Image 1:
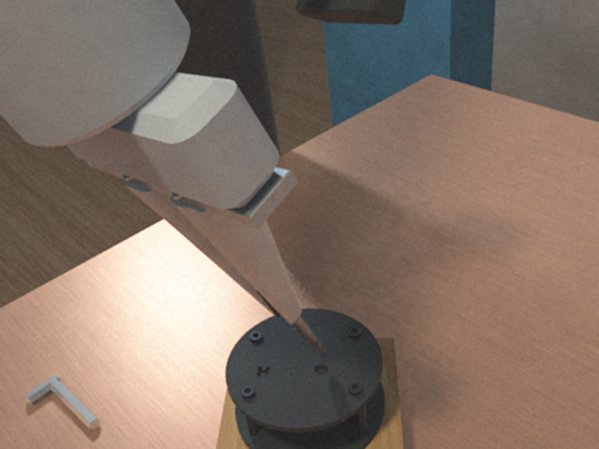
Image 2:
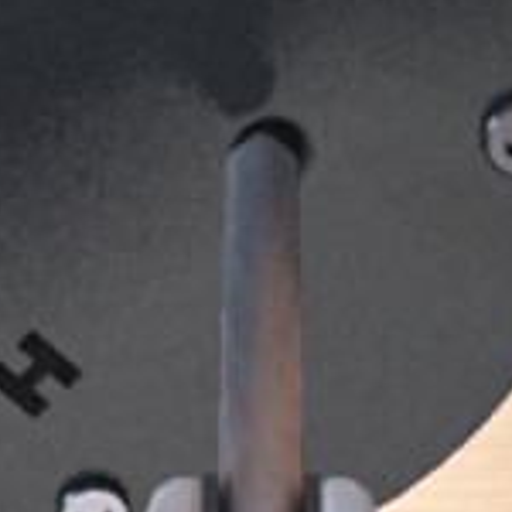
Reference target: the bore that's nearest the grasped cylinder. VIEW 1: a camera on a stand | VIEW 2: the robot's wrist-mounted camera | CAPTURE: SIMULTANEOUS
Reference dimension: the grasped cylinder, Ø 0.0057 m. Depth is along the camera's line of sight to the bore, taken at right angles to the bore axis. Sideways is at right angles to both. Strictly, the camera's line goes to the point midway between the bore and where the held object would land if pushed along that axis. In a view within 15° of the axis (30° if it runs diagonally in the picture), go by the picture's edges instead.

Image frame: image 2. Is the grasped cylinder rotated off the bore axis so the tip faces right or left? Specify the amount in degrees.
Right, 13.9°
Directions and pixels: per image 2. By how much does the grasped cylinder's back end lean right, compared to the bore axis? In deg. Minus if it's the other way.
-13.9
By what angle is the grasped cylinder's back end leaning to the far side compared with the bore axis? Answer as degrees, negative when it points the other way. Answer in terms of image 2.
15.2
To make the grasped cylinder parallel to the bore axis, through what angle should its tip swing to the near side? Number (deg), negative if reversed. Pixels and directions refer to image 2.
-15.2
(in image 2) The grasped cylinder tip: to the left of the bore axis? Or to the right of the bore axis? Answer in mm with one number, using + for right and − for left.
-0.3
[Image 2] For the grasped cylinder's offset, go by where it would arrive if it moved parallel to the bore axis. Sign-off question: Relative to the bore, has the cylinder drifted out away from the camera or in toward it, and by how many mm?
In toward the camera, 3.9 mm
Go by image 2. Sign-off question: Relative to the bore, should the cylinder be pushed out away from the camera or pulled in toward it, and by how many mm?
Out away from the camera, 3.9 mm
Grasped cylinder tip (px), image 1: (322, 355)
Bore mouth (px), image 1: (321, 369)
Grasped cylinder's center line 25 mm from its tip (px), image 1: (300, 326)
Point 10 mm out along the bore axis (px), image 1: (319, 354)
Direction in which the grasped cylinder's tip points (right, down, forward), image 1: [0.43, 0.66, 0.62]
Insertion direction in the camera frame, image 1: [0.12, 0.81, 0.57]
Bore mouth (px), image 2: (271, 156)
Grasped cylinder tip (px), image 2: (261, 140)
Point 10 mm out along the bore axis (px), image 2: (290, 202)
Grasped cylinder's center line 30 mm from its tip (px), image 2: (261, 420)
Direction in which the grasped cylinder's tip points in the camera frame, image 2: [0.00, -0.76, 0.66]
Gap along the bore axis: 5.5 mm
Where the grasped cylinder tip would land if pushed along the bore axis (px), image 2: (252, 116)
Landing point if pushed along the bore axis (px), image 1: (323, 363)
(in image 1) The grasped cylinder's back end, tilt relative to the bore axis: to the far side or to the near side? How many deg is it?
Near side, 6.4°
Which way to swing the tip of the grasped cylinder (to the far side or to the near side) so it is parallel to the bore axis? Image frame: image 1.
Near side
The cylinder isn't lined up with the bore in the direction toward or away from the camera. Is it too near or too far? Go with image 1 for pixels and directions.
Too far
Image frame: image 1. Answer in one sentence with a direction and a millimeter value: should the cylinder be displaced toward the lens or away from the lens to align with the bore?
It should be displaced 3.6 mm toward the lens.
